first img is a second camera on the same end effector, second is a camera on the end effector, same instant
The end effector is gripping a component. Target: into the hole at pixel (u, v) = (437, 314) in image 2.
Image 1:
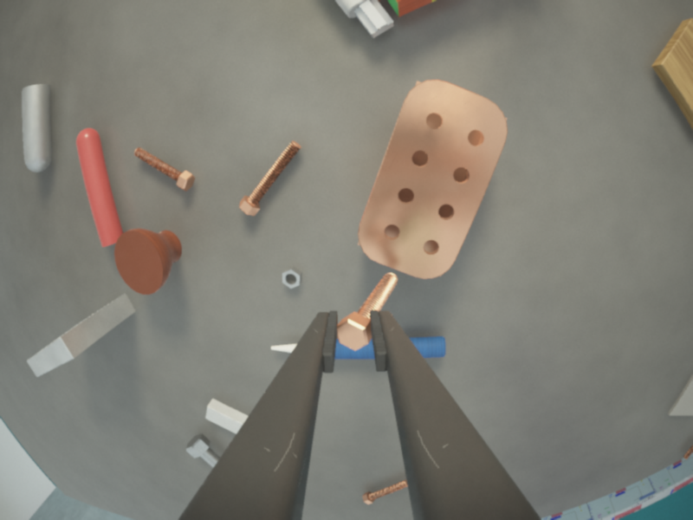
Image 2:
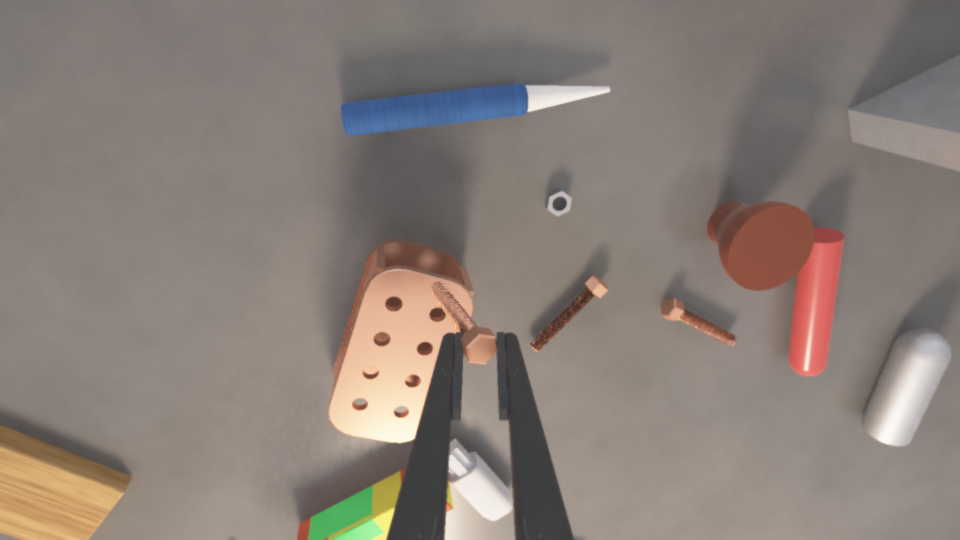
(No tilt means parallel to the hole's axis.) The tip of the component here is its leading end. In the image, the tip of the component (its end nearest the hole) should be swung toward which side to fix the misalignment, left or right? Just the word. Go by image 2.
right

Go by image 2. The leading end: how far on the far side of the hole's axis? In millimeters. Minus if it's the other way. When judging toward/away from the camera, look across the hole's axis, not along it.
-17

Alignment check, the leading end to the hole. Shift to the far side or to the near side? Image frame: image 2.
far side
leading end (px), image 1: [390, 279]
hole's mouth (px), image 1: [391, 232]
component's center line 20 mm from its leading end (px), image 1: [375, 301]
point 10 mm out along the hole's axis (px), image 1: [390, 239]
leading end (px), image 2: [438, 287]
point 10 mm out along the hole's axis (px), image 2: [440, 327]
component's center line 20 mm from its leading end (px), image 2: [456, 313]
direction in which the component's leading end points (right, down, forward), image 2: [-0.36, -0.38, 0.85]
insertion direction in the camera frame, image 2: [-0.16, -0.42, 0.89]
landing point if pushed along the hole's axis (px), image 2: [435, 275]
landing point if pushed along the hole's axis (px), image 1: [391, 270]
